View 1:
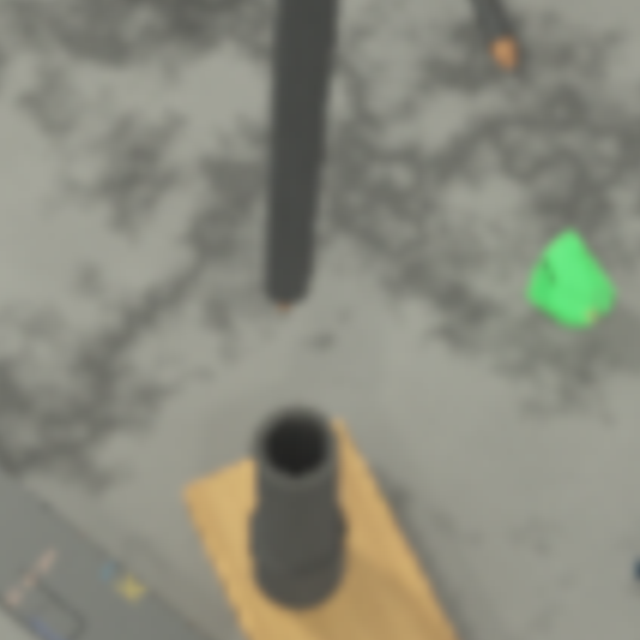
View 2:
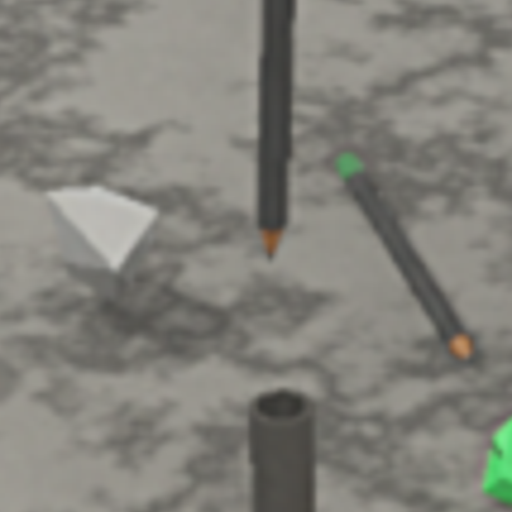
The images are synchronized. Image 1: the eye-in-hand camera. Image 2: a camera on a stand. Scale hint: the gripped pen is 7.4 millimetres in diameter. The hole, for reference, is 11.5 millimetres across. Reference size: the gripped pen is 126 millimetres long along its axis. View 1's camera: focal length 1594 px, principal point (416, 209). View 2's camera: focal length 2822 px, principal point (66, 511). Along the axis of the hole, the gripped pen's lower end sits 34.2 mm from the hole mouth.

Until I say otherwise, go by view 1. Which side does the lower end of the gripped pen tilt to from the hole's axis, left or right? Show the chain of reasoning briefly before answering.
Lower end at (284, 312)
50 mm back along its center line: (297, 138)
If it were straight, that would be at (279, 125)
The difference has a component of 17.7 px right
At about 8.0 px/mm, that's 17.7 / 8.0 = 2.2 mm
Its upper end leans asin(2.2 / 50) = 3° that way, so its lower end points left
Answer: left
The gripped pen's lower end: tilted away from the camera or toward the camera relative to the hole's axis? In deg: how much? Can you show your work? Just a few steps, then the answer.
Lower end at (284, 312)
50 mm back along its center line: (297, 138)
If it were straight, that would be at (279, 125)
The difference has a component of 12.9 px toward the camera
At about 6.5 px/mm, that's 12.9 / 6.5 = 2.0 mm
Its upper end leans asin(2.0 / 50) = 2° that way, so its lower end points away from the camera
Answer: away, 2°
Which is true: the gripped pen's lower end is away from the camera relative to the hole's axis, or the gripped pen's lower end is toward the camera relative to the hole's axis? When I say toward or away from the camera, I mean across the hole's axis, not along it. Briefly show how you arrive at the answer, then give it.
View 1: lower end at (284, 312), hole at (296, 445)
View 2: lower end at (270, 259), hole at (281, 406)
Let g be the gap along the axis, d the offset away from view 1's camera, and s the offset to the right in view 1
s ≈ -1.5 mm
In view 1 it looks 20.4 mm out along the axis: 0.4 g + 0.92 d + 0.01 s = 20.4
In view 2 it looks 32.8 mm out along the axis: 0.84 g + 0.53 d + 0.02 s = 32.8
Solving: g = 34.6 mm, d = 7.2 mm
Answer: away
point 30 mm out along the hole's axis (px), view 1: (295, 367)
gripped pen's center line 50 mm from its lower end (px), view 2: (276, 58)
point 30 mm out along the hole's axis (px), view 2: (279, 292)
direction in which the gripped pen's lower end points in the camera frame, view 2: [0.02, 0.80, 0.60]
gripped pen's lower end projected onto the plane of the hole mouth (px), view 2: (273, 389)
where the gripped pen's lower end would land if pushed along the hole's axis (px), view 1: (287, 406)
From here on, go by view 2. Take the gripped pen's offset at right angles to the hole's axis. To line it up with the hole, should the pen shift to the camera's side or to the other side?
the camera's side
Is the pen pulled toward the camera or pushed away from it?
pushed
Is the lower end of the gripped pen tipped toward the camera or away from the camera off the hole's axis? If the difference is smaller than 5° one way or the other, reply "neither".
neither
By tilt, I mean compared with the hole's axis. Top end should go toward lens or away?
away
